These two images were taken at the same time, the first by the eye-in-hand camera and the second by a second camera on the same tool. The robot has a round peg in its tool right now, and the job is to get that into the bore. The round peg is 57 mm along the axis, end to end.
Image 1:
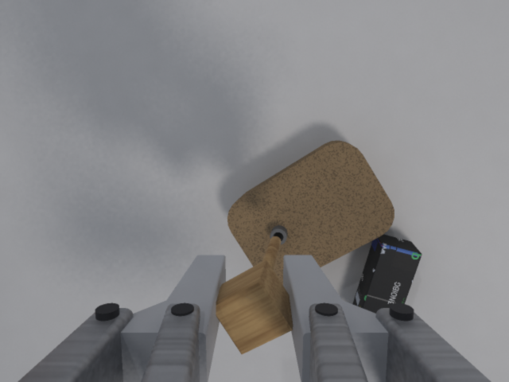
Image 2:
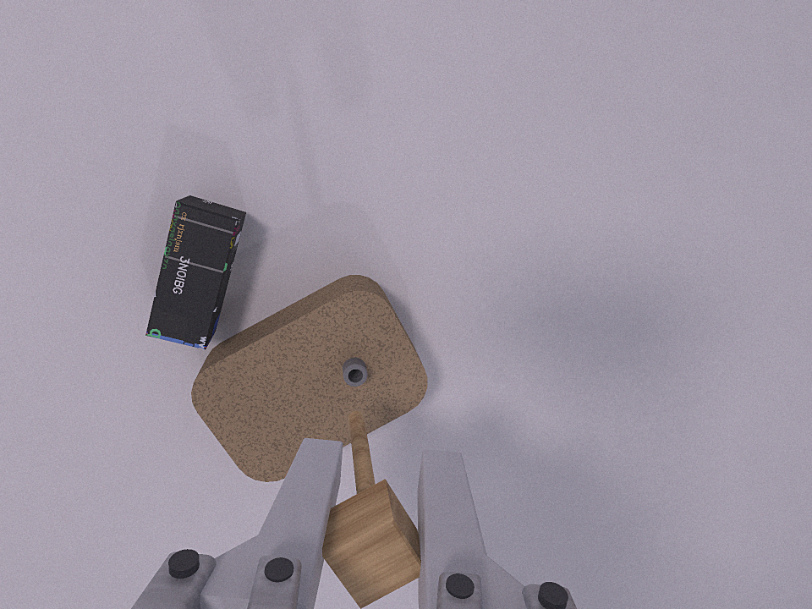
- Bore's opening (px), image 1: [278, 237]
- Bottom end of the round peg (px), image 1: [275, 241]
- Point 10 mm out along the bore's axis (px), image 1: [275, 244]
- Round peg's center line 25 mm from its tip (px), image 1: [267, 266]
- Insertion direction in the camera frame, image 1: [0.16, -0.18, 0.97]
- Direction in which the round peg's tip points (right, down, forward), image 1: [0.16, -0.18, 0.97]
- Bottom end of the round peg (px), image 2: [356, 417]
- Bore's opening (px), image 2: [355, 375]
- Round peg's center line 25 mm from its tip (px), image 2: [363, 467]
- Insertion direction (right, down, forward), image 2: [-0.15, -0.28, 0.95]
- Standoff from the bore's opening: 1.93 cm
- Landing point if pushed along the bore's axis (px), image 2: [352, 388]
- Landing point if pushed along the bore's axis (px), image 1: [279, 227]
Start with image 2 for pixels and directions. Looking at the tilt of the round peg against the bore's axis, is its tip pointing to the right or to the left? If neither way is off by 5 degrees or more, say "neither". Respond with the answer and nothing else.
neither
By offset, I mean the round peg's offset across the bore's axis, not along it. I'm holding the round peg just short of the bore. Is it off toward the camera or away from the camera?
It's off away from the camera.
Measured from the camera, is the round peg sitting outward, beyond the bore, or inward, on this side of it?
Outward
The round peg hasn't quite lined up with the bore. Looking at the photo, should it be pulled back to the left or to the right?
It should be pulled back to the right.
